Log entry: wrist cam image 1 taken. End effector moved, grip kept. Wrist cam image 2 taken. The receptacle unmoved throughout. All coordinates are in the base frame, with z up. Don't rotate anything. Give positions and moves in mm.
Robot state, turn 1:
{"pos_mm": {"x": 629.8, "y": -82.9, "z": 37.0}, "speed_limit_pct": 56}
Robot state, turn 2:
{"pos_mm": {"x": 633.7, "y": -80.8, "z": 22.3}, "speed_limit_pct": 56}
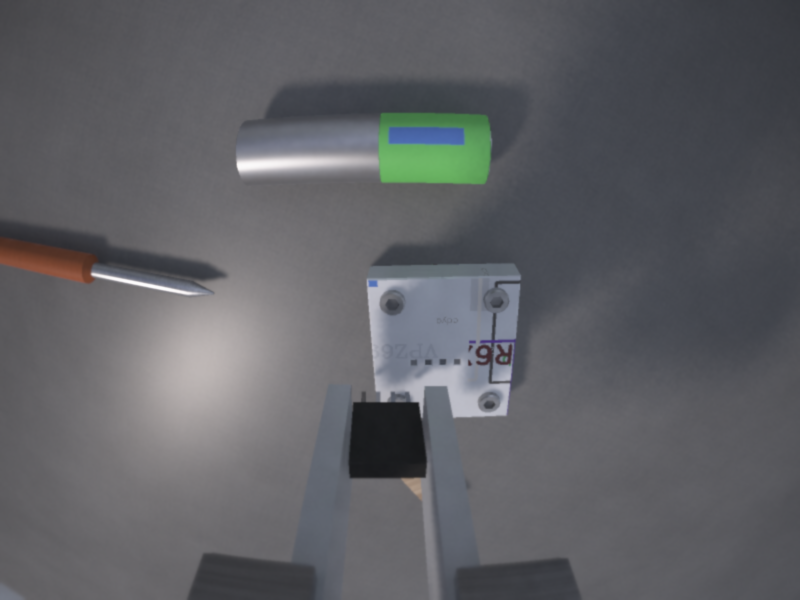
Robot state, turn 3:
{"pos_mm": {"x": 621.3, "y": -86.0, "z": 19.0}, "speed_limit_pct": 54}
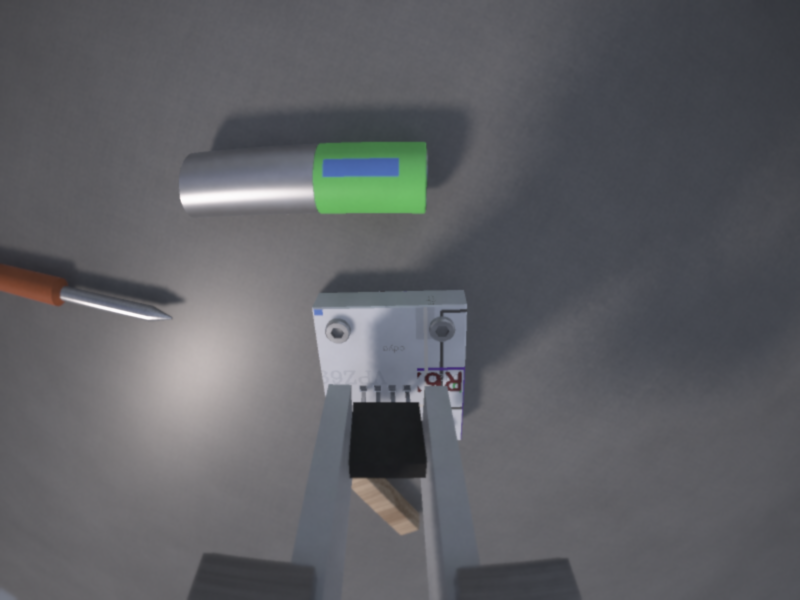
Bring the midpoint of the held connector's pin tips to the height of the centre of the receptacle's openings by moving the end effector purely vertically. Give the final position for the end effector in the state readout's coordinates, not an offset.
{"x": 621.3, "y": -86.0, "z": 18.4}
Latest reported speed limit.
54%
